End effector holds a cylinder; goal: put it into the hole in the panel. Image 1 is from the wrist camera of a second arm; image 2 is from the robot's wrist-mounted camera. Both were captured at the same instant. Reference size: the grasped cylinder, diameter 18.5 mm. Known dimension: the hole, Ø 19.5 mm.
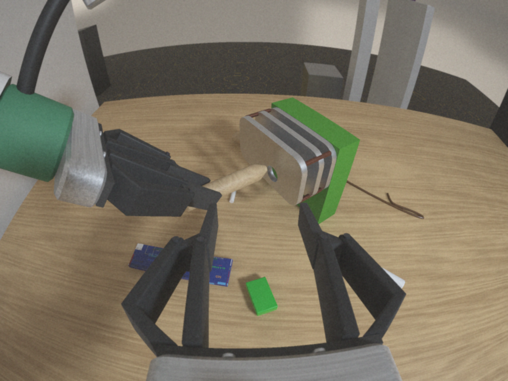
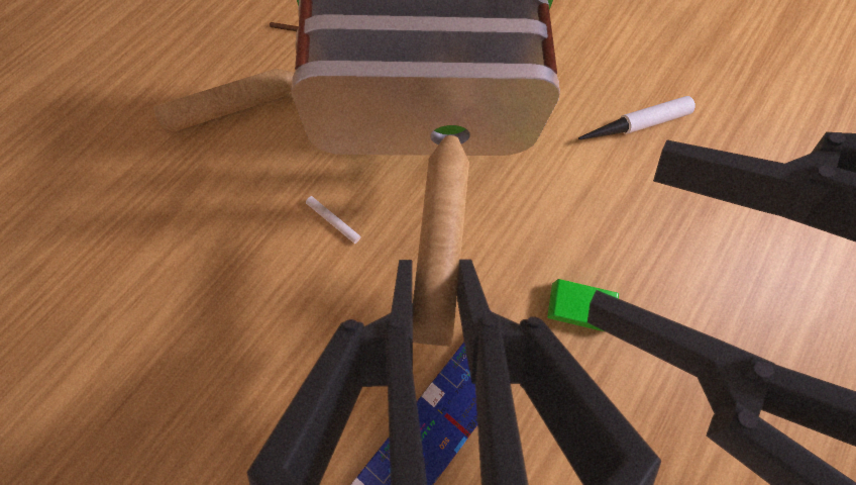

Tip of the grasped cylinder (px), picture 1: (265,168)
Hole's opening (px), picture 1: (272,173)
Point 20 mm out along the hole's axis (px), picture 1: (257,180)
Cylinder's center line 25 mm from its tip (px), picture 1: (244,177)
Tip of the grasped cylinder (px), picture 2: (451,138)
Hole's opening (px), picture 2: (450,136)
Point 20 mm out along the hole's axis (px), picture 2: (451,173)
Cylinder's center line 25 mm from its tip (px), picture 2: (445,190)
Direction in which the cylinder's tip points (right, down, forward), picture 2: [0.10, -0.97, 0.20]
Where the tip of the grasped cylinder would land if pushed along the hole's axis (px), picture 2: (450,122)
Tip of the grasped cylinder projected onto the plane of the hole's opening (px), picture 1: (272,165)
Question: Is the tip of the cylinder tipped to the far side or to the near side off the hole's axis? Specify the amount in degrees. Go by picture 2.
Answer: 6 degrees to the near side
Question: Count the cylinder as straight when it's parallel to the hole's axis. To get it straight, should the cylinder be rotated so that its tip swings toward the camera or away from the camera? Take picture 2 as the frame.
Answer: Away from the camera
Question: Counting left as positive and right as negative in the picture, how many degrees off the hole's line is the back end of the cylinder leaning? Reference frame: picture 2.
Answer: 8°
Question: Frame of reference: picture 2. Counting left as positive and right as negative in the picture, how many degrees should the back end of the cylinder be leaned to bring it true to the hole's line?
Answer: -8°
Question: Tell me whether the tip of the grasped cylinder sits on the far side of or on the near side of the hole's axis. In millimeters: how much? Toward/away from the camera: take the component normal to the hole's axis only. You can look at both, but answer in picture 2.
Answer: 11.8 mm to the near side
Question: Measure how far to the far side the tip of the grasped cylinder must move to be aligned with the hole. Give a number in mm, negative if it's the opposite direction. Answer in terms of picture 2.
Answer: 11.8
